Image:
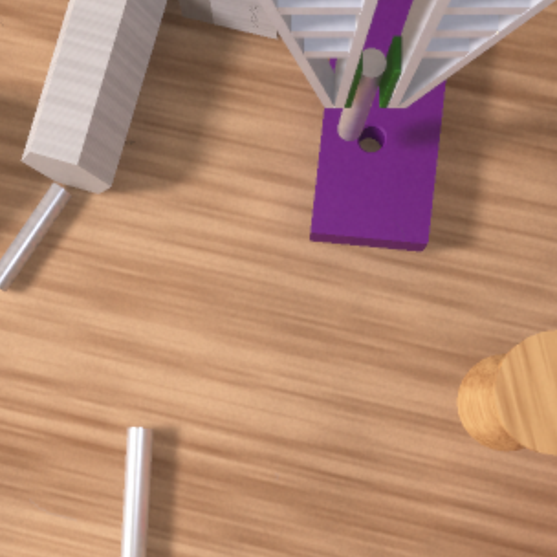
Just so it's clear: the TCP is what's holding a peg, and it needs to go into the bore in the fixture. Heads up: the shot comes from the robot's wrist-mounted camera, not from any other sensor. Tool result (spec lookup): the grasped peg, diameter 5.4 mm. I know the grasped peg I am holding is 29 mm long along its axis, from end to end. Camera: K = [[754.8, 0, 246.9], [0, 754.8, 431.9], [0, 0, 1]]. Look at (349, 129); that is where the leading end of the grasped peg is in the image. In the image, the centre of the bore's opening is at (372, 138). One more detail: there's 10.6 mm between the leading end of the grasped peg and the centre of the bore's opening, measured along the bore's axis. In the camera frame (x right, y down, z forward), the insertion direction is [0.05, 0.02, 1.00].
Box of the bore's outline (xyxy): [358, 125, 385, 151]
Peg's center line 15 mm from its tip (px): (359, 98)
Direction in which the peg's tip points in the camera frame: [0.00, 0.01, 1.00]
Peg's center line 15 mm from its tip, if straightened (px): (356, 98)
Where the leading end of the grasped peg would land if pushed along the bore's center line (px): (346, 147)
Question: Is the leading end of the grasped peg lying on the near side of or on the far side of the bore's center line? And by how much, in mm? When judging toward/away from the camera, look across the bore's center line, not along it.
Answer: 3.5 mm to the near side
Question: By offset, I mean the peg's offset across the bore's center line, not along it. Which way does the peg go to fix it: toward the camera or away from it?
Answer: Away from the camera, 3.5 mm.
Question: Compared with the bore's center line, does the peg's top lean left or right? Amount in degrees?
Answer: 3° right
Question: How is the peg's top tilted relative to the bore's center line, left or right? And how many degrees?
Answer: 3° right
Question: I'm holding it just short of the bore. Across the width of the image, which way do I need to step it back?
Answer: To the right.
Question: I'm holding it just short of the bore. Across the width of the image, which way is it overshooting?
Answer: To the left.
